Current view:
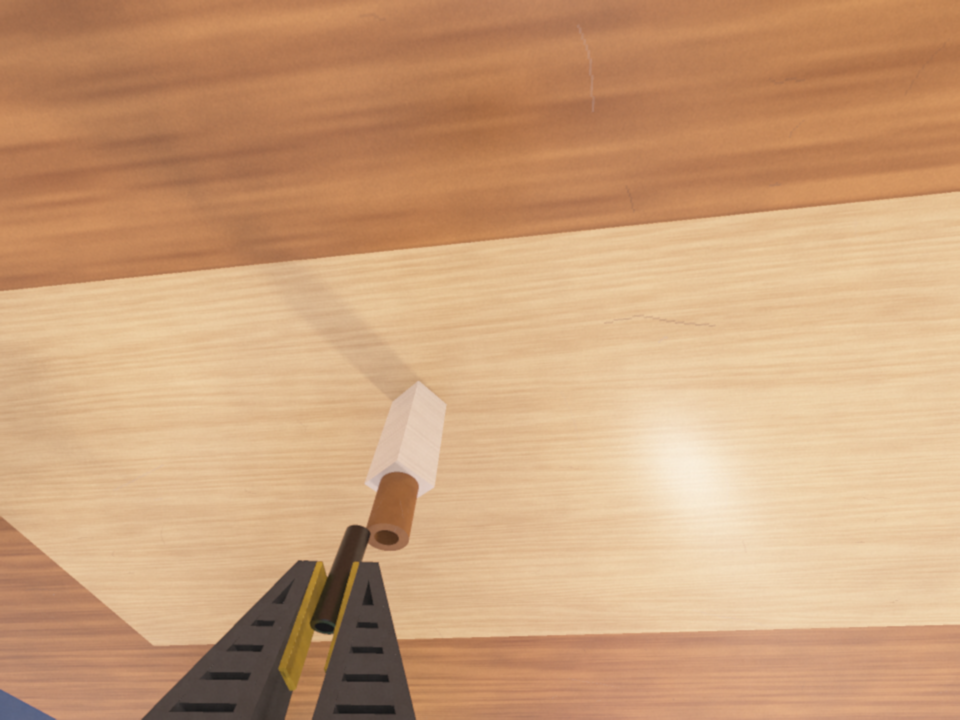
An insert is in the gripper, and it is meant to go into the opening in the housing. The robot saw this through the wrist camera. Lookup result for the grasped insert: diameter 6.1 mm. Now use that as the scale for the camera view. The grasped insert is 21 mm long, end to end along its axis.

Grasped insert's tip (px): (358, 532)
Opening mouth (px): (386, 537)
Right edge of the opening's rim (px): (398, 540)
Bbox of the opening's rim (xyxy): [374, 530, 399, 545]
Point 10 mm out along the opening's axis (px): (377, 576)
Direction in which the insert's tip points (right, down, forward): [0.05, -0.53, 0.85]
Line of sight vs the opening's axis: 57°
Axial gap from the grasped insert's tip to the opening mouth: 0.21 cm
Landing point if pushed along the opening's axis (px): (360, 525)
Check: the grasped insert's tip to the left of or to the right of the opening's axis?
Left
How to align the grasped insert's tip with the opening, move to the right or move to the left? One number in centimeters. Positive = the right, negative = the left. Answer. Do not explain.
0.71
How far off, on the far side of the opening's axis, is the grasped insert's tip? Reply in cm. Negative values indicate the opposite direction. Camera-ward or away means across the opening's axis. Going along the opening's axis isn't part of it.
-0.29
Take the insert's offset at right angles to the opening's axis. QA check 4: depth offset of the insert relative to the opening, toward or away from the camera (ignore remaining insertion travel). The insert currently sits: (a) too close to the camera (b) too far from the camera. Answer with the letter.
a
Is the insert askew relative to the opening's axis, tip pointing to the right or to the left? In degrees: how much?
2° right
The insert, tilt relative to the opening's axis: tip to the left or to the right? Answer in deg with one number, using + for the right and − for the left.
2
